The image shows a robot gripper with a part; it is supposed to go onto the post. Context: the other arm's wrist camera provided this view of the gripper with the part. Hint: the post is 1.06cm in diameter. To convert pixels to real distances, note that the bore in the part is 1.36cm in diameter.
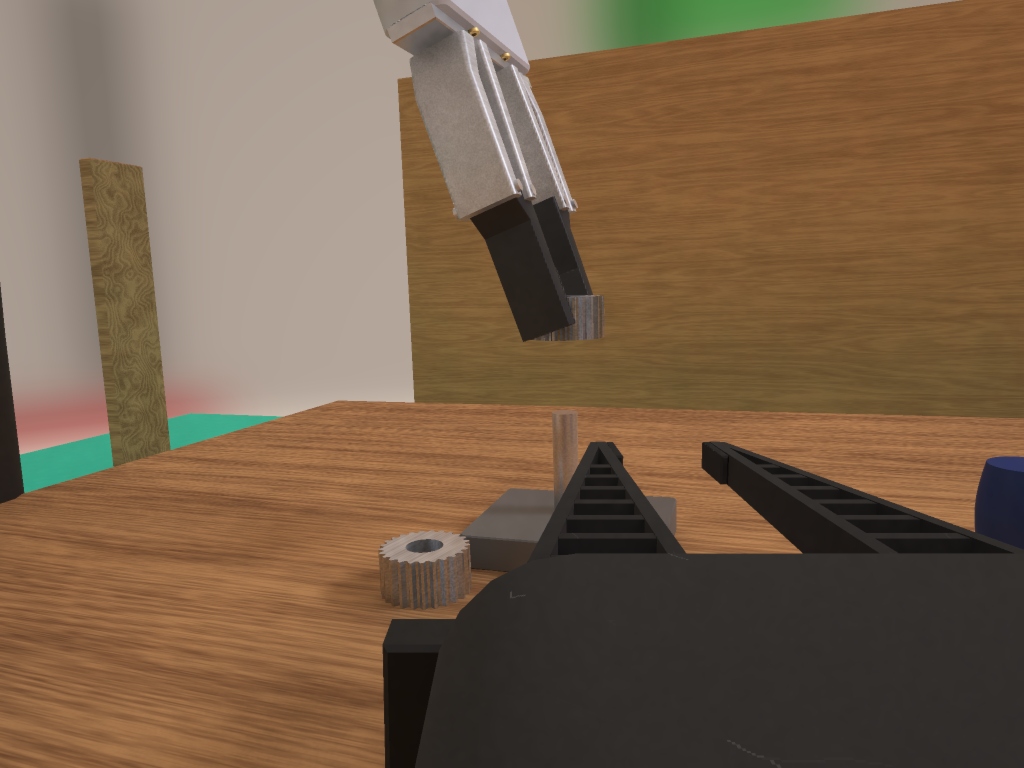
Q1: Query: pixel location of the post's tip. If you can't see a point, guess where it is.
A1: [564, 412]
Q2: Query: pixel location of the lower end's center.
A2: [564, 337]
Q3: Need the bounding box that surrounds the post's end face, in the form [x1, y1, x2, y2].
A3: [551, 409, 577, 414]
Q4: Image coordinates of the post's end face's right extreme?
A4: [577, 411]
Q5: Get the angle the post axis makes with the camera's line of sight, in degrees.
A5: 79.7
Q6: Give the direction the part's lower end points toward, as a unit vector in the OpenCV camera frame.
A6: [0.03, 0.99, 0.14]
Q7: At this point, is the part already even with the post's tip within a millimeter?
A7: no
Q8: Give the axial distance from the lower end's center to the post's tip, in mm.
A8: 31.1
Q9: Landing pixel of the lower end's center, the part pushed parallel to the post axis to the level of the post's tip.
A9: [566, 411]
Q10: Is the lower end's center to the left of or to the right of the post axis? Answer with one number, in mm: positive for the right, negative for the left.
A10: +0.6
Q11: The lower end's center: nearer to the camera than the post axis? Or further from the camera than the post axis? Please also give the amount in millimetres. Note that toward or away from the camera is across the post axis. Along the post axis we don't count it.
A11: Unclear from this view: somewhere between 1.0 mm nearer and 9.0 mm further. A closer look or another angle would help.
